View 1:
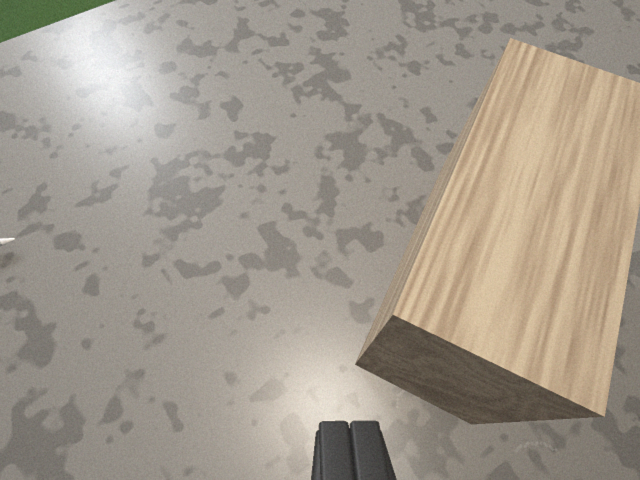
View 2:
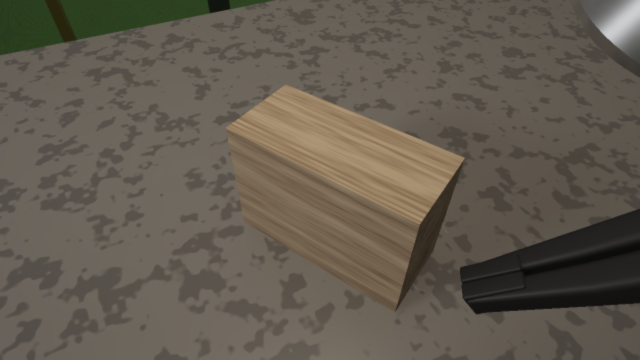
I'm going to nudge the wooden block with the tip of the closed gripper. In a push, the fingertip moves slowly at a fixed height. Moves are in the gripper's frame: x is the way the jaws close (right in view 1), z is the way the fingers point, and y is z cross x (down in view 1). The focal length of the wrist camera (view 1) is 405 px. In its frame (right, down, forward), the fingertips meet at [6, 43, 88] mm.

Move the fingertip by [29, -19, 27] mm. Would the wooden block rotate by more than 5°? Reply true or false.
false
